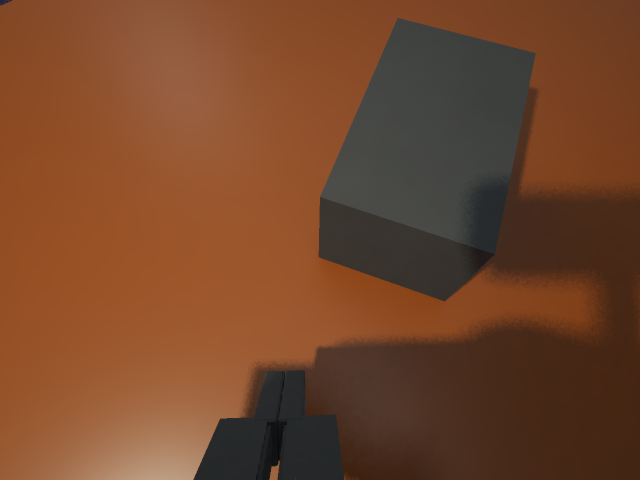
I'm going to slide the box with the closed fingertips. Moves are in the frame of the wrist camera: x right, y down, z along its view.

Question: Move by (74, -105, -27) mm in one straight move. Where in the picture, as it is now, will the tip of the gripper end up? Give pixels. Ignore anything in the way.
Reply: (537, 56)

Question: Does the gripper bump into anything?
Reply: No

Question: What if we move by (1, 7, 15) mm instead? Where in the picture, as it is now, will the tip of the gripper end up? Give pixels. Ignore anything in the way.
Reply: (292, 393)
